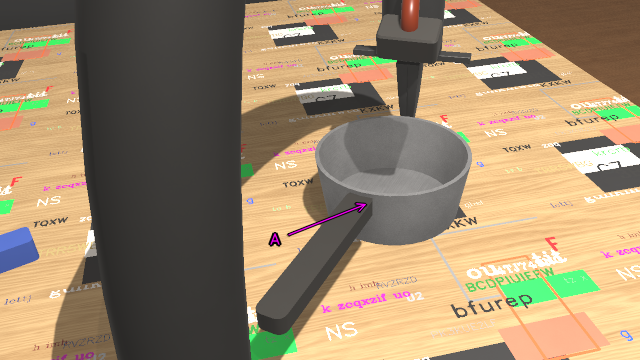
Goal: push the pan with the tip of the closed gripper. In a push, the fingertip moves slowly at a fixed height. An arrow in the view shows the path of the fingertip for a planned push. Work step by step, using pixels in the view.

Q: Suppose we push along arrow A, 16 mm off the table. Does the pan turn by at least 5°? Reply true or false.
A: Center of mass: (387, 190)
Path: (288, 234) to (365, 204)
The line of the push goes through the center of mass.
That leaves almost no lever to turn it.
Answer: false
